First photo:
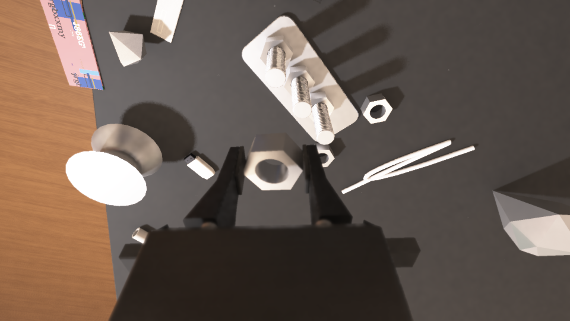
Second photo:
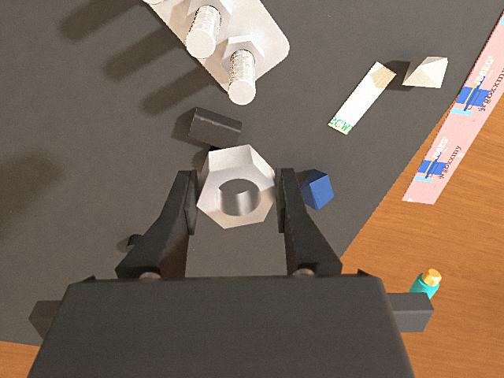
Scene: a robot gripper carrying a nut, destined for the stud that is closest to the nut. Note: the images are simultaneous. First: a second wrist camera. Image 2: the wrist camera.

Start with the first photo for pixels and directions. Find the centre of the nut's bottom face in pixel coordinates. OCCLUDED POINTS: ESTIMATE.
(275, 153)

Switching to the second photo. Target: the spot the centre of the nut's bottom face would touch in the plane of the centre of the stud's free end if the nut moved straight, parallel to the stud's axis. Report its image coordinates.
(239, 85)

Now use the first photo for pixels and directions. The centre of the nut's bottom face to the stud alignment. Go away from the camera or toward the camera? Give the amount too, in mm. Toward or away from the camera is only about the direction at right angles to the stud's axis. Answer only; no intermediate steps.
Toward, 4.5 mm

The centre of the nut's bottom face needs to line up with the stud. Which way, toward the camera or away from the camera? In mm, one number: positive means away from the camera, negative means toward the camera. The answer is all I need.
-4.5

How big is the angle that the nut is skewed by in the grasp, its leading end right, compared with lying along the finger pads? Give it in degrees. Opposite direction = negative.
6

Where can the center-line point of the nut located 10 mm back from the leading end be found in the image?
(272, 166)

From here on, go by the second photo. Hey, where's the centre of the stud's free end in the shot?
(241, 92)

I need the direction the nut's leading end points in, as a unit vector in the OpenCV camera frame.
[-0.11, -0.58, 0.81]

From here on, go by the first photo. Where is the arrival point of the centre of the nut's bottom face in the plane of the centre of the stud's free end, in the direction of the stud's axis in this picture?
(277, 84)

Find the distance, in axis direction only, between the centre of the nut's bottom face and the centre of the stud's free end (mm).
85.2 mm

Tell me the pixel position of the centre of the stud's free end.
(275, 78)

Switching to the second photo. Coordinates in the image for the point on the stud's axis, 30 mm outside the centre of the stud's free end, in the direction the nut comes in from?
(240, 118)

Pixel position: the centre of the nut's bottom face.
(235, 176)
